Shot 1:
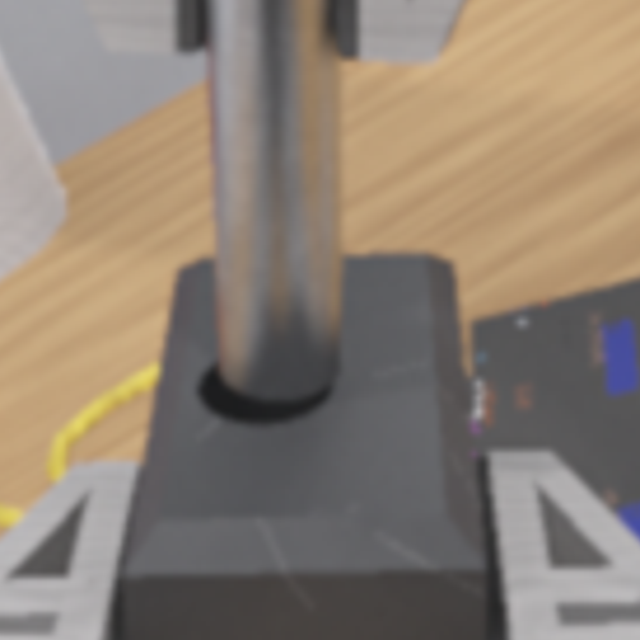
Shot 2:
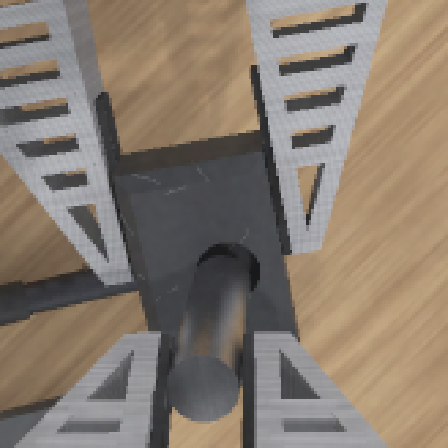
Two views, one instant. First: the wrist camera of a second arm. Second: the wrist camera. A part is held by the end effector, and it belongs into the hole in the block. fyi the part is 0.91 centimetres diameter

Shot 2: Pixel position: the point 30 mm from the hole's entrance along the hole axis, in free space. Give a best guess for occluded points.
(224, 360)
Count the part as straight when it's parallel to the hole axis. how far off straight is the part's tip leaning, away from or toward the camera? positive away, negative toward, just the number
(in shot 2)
+2.0°
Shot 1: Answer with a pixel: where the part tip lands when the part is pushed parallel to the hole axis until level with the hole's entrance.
(281, 376)
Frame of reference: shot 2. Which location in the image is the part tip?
(221, 282)
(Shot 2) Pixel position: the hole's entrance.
(228, 272)
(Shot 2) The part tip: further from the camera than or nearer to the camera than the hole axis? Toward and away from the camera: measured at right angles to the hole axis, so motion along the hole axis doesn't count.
further
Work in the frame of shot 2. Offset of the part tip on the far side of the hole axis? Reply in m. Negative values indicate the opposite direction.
+0.001
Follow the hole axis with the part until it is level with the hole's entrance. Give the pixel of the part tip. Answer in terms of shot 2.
(222, 279)
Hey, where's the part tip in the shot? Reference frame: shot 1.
(281, 363)
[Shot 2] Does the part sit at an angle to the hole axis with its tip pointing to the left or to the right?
right
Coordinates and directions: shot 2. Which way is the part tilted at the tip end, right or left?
Right
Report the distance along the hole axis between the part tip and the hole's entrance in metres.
0.001 m
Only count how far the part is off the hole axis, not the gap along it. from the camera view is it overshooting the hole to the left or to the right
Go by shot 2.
to the left
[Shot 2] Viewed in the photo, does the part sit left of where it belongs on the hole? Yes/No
Yes
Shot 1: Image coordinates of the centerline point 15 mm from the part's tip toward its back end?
(277, 185)
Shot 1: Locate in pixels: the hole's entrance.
(265, 385)
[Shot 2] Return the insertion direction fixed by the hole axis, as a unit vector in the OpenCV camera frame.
[0.01, -0.31, 0.95]
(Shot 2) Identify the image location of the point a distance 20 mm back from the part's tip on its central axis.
(212, 334)
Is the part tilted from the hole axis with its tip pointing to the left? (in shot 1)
yes
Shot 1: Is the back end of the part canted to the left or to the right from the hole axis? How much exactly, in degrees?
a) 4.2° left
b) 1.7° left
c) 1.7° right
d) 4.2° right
c
